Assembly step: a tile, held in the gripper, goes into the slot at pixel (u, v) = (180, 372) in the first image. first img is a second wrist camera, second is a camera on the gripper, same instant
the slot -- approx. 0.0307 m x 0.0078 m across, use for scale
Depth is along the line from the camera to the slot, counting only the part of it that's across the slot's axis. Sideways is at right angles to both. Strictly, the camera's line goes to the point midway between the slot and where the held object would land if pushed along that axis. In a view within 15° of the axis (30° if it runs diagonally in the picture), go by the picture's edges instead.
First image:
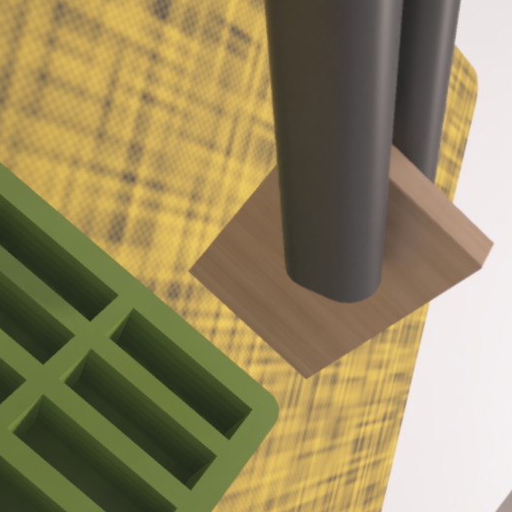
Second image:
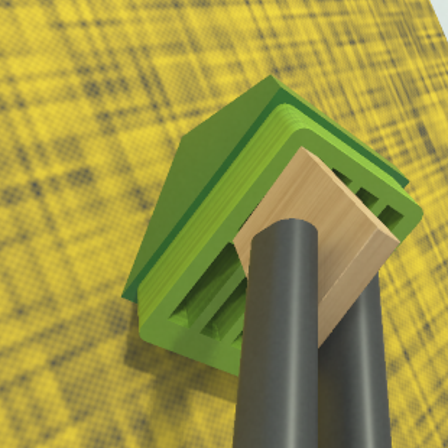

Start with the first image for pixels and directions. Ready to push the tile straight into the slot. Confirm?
Not yet. Tilt the tile's back end 6° to the left, pivoting on its tip. Shift the tile 8.8 mm to the left and 6.2 mm toward the bottom of the picture. Then slide it straight in.
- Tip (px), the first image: x=255, y=316
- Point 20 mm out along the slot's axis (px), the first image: x=209, y=334
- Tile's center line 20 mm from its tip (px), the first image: x=309, y=268
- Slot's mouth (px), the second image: x=279, y=196
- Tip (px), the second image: x=275, y=199
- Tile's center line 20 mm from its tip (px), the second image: x=297, y=234
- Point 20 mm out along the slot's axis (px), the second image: x=299, y=233
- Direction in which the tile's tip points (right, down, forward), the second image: [-0.29, -0.35, 0.89]
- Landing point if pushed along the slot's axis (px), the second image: x=260, y=168
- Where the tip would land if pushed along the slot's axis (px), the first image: x=226, y=349
